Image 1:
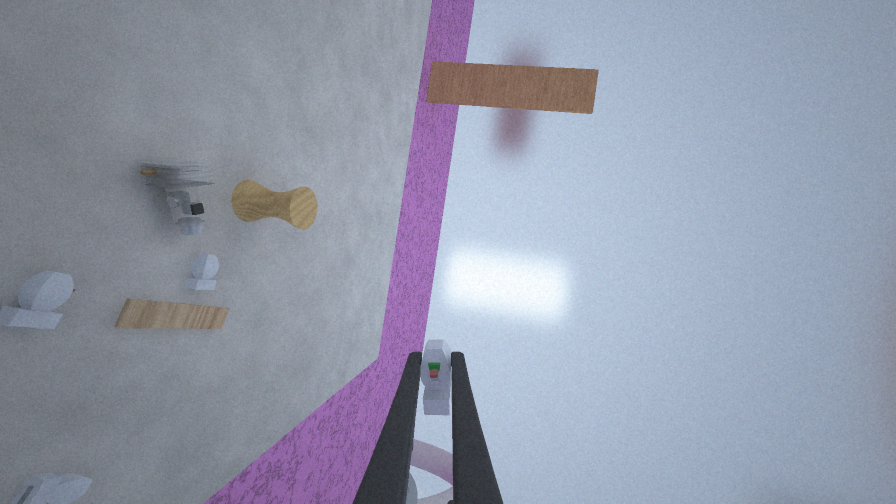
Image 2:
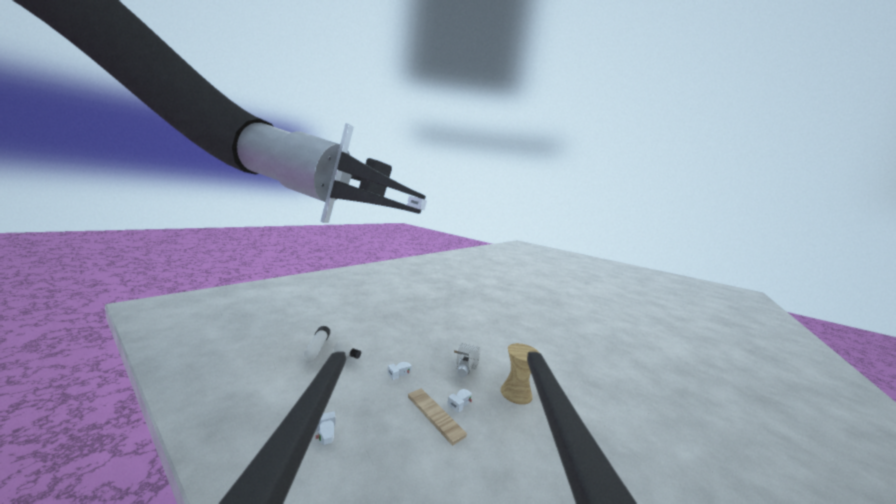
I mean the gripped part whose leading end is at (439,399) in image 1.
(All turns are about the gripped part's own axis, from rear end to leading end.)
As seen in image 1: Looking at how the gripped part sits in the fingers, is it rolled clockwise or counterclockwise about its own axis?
Clockwise

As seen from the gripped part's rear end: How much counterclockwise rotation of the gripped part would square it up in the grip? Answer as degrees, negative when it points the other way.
+4

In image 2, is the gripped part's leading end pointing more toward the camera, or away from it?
Toward

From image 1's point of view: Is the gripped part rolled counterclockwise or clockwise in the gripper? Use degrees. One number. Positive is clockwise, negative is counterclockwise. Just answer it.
+4
